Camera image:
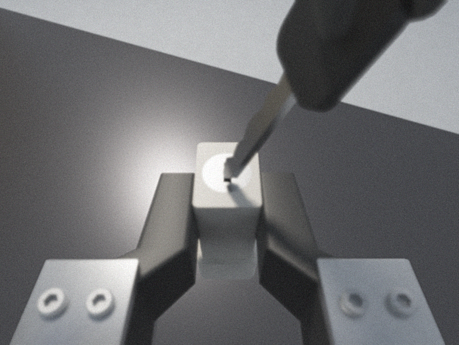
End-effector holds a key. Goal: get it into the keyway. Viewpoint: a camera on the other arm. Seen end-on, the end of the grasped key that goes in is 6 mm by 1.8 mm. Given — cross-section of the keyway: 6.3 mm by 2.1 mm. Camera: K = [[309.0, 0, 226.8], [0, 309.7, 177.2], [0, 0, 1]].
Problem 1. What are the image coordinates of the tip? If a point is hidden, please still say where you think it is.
(226, 175)
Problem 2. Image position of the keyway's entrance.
(227, 172)
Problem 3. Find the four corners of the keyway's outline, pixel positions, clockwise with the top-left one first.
(223, 162), (231, 162), (231, 182), (222, 182)
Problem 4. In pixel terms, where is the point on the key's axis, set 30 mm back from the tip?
(298, 71)
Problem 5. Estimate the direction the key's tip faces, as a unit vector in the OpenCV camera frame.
[-0.40, 0.56, 0.73]
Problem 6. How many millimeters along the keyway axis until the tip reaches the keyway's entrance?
2 mm
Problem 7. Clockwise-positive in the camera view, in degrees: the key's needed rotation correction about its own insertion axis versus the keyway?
11°
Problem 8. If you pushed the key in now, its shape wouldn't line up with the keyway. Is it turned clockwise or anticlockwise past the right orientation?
It's turned anticlockwise past it.
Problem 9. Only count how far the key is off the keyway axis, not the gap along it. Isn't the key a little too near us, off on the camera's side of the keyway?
Yes
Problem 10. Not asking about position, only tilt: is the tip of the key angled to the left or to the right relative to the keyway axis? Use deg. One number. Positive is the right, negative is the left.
-23
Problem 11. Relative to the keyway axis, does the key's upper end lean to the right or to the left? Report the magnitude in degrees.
Right, 23 degrees
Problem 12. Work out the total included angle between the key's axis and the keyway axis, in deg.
23 degrees
